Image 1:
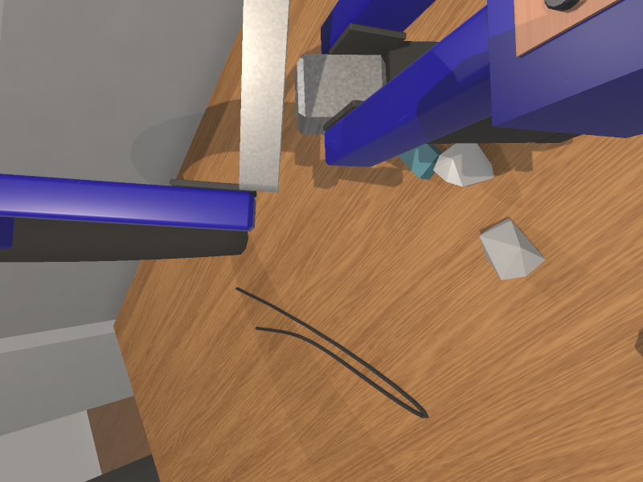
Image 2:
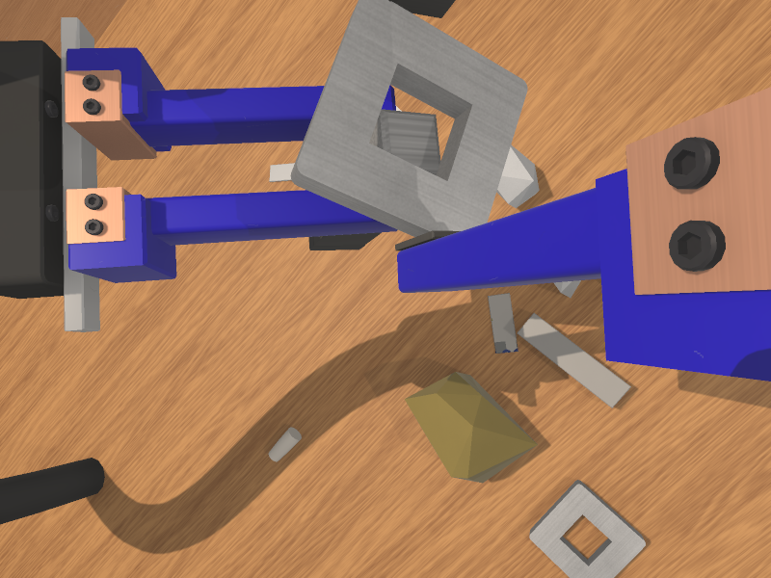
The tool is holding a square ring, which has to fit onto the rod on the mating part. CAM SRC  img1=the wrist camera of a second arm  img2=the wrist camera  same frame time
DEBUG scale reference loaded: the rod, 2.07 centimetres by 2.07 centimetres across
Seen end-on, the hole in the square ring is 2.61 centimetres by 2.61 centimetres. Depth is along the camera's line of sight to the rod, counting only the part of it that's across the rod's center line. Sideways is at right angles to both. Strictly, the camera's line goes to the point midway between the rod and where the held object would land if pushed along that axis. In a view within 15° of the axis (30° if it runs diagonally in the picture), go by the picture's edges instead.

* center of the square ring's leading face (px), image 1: (284,88)
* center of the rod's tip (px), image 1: (296,97)
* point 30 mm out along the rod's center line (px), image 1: (209,97)
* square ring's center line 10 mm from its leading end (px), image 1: (254,85)
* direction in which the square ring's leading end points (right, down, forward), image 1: [0.99, 0.06, 0.12]
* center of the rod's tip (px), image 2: (413,138)
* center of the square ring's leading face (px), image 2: (408,136)
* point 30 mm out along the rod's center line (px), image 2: (457,90)
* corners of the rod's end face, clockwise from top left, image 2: (387,112), (433,116), (438,164), (392,161)
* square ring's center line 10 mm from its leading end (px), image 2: (420,125)
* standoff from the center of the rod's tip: 4.4 mm
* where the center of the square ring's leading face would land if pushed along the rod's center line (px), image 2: (402,142)
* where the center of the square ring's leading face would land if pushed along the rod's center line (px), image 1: (297,88)
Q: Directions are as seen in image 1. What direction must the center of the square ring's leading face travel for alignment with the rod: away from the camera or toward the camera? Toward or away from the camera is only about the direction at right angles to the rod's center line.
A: away
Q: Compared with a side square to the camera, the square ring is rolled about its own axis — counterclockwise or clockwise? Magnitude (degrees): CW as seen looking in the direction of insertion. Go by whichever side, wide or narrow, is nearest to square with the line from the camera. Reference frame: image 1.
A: clockwise, 1°
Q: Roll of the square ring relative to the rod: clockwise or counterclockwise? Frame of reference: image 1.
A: clockwise
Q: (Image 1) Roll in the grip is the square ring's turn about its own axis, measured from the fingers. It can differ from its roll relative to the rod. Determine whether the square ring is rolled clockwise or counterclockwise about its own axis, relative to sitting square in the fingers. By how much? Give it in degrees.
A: clockwise, 22°
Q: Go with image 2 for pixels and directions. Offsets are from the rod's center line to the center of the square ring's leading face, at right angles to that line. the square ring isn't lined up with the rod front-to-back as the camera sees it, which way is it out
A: forward, toward the camera
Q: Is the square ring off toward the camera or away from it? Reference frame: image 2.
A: toward
